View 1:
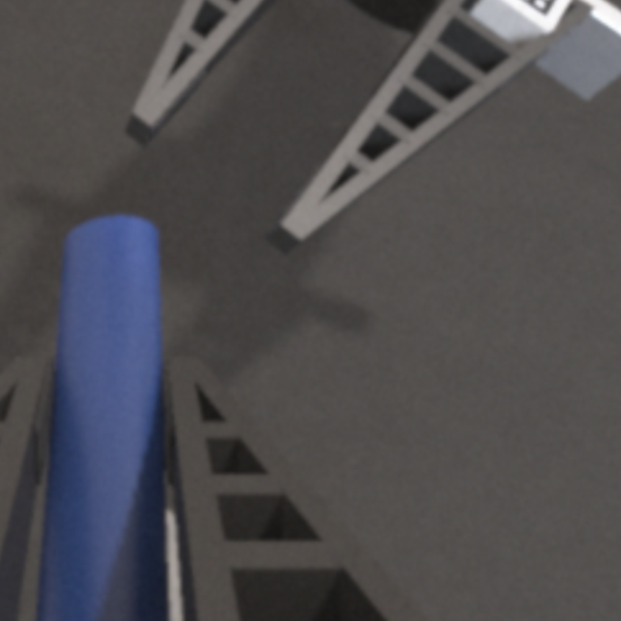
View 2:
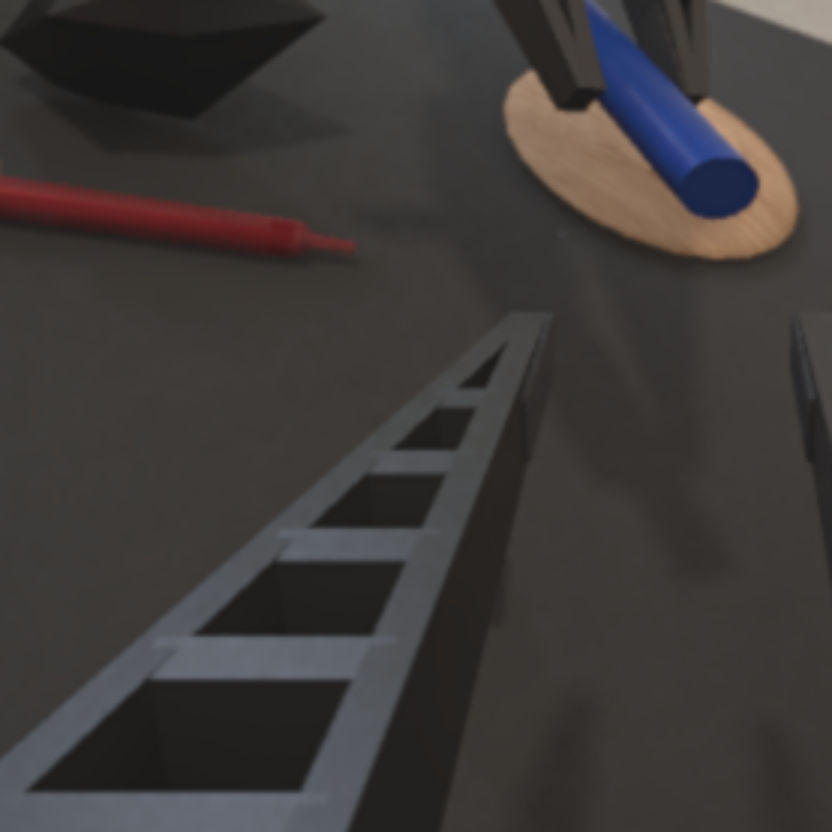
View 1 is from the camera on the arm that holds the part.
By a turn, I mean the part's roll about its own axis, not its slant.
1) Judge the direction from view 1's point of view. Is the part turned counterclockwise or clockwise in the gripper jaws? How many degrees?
16.9° counterclockwise

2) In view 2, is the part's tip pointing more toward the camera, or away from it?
toward

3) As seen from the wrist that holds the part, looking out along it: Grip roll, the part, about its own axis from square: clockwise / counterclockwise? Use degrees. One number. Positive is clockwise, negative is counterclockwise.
-16.9

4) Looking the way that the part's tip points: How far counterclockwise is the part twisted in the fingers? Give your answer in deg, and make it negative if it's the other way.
16.9
